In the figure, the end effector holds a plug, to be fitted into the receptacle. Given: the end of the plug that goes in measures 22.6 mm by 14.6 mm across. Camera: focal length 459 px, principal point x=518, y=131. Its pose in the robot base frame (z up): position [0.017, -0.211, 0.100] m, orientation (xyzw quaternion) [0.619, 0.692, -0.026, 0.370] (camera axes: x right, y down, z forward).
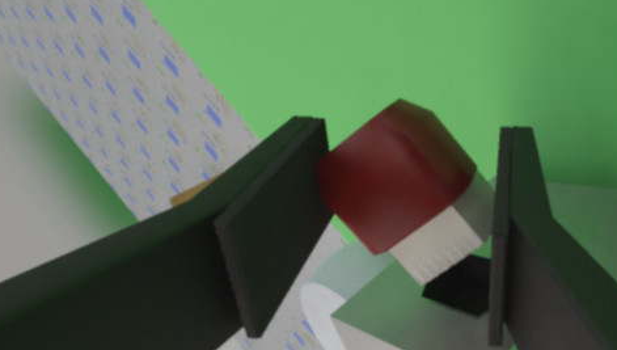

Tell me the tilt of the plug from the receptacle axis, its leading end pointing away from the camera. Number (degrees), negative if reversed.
-14
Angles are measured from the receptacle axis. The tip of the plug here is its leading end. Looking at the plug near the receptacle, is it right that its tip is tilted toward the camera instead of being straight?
Yes
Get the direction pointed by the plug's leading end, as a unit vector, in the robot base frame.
[0.79, 0.60, -0.13]
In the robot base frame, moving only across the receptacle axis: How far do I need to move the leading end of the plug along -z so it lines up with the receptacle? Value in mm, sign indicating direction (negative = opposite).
0.0
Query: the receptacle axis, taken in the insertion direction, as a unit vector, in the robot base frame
[0.97, 0.23, 0.00]
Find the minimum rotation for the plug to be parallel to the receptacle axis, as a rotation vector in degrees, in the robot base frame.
[2, -8, -24]
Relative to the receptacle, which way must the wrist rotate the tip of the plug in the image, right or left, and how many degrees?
Left, 21 degrees
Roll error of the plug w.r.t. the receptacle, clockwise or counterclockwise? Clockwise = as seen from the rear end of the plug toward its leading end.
Counterclockwise
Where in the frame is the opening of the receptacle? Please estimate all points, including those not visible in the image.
x=471, y=281
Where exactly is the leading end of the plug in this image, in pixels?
x=459, y=246
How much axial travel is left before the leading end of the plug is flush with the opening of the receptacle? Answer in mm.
9.2 mm
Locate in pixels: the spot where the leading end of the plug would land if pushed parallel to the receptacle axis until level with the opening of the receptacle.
x=471, y=281
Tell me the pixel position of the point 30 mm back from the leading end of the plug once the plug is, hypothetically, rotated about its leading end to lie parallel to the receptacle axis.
x=414, y=113
